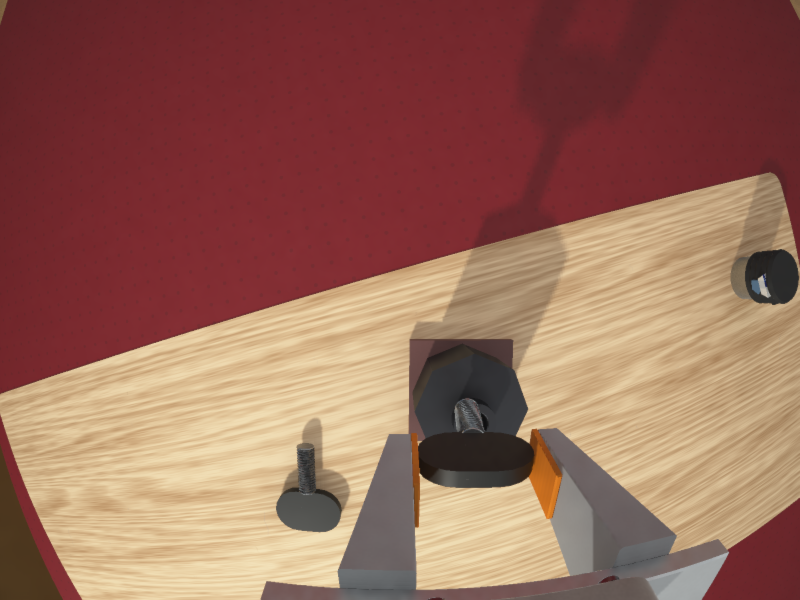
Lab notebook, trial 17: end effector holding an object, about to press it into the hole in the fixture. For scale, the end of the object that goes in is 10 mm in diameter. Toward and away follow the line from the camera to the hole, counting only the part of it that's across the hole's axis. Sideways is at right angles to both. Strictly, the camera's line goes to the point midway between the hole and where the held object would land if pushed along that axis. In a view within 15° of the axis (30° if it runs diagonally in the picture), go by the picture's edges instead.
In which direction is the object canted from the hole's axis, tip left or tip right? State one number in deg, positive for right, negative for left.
7
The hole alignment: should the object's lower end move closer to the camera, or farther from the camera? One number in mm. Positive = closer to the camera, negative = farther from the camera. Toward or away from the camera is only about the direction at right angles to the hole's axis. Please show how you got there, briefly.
Tip at x=466, y=409, hole at x=475, y=424
Gap along the axis ≈ 0.8 mm
Pushed straight in, it lands at x=466, y=408
Its miss has a component of 18.6 px closer to the camera
Scale that way ≈ 2.28 px/mm
Offset = 18.6 / 2.28 = 8.2 mm
=> -8.2
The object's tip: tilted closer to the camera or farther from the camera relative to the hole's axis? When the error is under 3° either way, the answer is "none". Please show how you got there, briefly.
If it were straight, the object would be seen about 18° from end-on
It's seen about 24° from end-on
Its rear end leans 24 - 18 = 6° farther from the camera, so its tip points closer to the camera
=> Closer
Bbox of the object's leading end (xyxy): [454, 398, 478, 419]
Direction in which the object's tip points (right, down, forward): [0.08, -0.15, 0.99]
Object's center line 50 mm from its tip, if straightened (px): x=491, y=453
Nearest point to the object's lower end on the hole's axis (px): x=475, y=425
